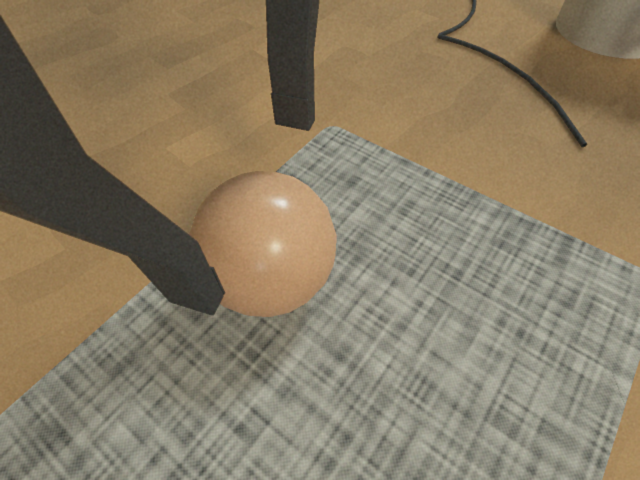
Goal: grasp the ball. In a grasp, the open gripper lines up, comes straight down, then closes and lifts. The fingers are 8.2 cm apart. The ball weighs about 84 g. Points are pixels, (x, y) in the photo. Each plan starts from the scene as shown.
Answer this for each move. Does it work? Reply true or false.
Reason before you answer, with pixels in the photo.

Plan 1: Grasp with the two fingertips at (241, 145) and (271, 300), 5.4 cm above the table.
Way in: clear.
The fingers overlap it by 1.0 cm from their tips.
They meet a corner or a slope.
That's too steep for friction to hold.
Answer: false

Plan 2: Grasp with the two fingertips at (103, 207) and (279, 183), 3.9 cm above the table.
Way in: a finger hits the ball at (278, 173).
Answer: false

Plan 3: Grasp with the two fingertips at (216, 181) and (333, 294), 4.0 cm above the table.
Way in: clear.
The fingers overlap it by 2.4 cm from their tips.
Width at the pads: 6.2 cm
Once gripped, the pads press on it about 10° from head-on.
Weight: about 84 g
Center of mass: (264, 243), 0.3 cm horizontally from the middle of where it's gripped
The pads can hold that.
Answer: true

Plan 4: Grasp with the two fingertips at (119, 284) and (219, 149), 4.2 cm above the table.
Way in: clear.
Between the pads: nothing. They close 0.3 cm to the side of it.
Answer: false

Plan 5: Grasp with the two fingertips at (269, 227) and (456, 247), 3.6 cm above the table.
Way in: a finger hits the ball at (255, 198).
Answer: false

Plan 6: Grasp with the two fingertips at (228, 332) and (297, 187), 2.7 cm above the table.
Way in: clear.
The fingers overlap it by 3.7 cm from their tips.
Width at the pads: 6.4 cm
Once gripped, the pads press on it head-on.
Weight: about 84 g
Center of mass: (264, 243), 0.1 cm horizontally from the middle of where it's gripped
The pads can hold that.
Answer: true
